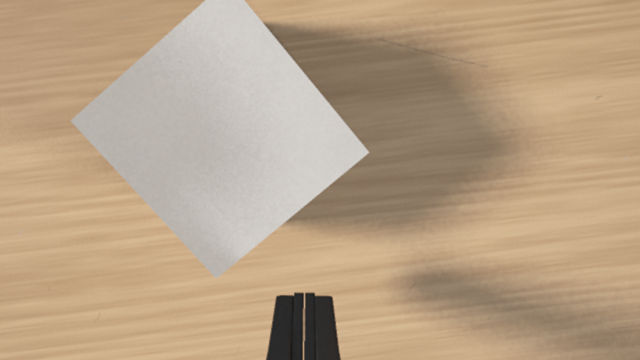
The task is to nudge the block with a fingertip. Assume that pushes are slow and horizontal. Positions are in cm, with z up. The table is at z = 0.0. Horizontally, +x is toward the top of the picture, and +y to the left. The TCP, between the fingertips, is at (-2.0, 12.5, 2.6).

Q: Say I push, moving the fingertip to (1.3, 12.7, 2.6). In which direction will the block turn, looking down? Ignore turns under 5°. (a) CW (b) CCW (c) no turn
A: b

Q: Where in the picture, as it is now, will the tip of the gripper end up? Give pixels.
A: (292, 152)

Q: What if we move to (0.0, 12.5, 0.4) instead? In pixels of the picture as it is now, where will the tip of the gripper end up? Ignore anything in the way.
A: (304, 196)

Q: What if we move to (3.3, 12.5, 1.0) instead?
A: (303, 52)

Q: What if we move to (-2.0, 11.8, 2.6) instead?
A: (338, 311)
